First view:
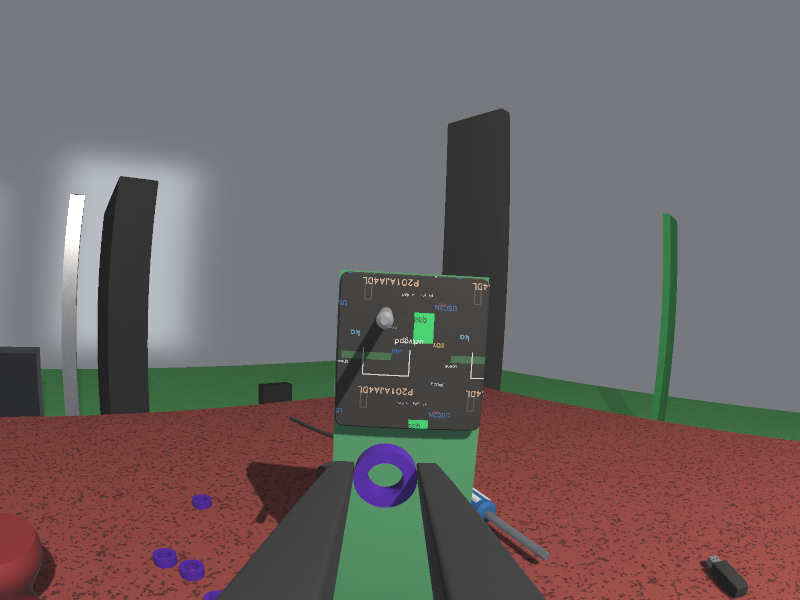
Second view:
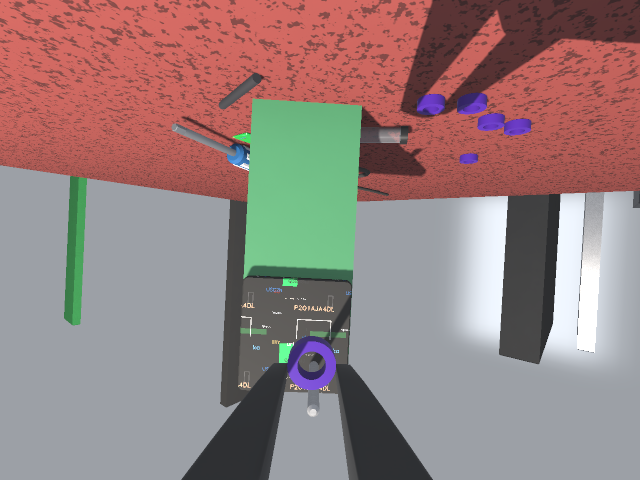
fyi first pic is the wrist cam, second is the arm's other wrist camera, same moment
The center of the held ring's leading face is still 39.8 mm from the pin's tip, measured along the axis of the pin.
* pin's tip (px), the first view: x=384, y=320
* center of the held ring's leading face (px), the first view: x=385, y=471
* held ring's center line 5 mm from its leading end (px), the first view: x=385, y=477
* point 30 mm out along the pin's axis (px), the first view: x=383, y=325
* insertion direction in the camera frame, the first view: [-0.02, -0.01, 1.00]
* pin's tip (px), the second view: x=313, y=412
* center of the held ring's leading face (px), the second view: x=311, y=358
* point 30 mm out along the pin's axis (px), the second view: x=312, y=450
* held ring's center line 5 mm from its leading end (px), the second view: x=311, y=363
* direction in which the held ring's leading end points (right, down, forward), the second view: [-0.02, -0.01, 1.00]
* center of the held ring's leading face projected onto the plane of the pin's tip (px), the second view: x=312, y=329
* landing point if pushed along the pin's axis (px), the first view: x=386, y=431
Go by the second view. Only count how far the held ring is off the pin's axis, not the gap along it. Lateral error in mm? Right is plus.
-1.0 mm
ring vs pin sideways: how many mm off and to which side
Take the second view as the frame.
1.0 mm, left
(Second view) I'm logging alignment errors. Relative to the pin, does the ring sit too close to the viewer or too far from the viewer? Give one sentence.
It sits too close to the viewer.
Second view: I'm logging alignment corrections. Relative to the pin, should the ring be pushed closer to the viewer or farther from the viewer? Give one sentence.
It should be pushed farther from the viewer.
